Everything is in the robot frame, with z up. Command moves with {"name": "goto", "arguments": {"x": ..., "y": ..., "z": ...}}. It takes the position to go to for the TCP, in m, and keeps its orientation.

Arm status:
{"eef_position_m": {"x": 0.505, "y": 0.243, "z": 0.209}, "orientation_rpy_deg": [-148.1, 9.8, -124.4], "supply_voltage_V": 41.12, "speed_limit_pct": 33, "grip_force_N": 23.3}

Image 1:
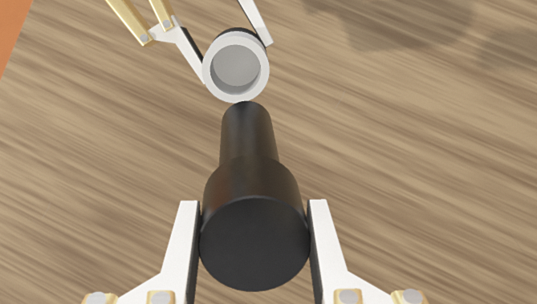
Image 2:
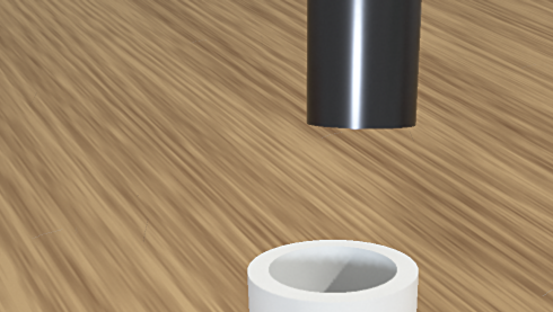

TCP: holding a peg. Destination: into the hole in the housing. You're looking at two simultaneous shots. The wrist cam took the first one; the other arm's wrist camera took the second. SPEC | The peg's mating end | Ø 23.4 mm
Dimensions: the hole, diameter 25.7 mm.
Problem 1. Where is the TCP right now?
{"x": 0.505, "y": 0.243, "z": 0.209}

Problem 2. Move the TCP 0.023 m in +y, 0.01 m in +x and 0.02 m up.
{"name": "goto", "arguments": {"x": 0.515, "y": 0.266, "z": 0.229}}
